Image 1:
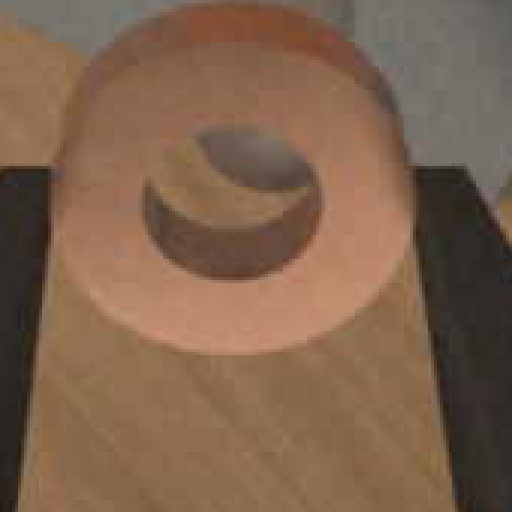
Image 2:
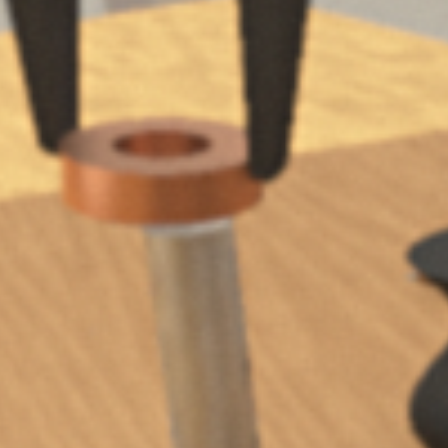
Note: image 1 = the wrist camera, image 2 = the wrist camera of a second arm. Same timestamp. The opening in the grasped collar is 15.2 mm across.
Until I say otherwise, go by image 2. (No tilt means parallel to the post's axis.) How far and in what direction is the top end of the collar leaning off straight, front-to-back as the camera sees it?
3° toward the camera
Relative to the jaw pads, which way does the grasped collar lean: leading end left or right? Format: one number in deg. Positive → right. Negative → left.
0
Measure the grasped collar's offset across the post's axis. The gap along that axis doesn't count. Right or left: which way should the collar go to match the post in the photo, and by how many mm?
Right, 3.0 mm
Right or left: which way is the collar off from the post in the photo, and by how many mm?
Left, 3.0 mm
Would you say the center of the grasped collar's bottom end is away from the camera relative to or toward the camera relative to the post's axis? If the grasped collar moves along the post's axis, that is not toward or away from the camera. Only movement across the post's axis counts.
away
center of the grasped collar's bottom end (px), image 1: [231, 156]
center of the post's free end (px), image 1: [269, 126]
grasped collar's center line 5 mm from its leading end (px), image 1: [231, 186]
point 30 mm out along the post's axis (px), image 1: [236, 326]
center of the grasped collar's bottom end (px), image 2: [163, 195]
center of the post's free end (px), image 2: [187, 222]
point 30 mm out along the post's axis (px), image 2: [161, 25]
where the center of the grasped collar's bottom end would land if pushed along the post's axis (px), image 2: [167, 223]
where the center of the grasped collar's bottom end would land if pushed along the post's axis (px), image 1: [236, 130]
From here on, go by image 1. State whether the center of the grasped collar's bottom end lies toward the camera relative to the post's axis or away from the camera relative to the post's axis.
away
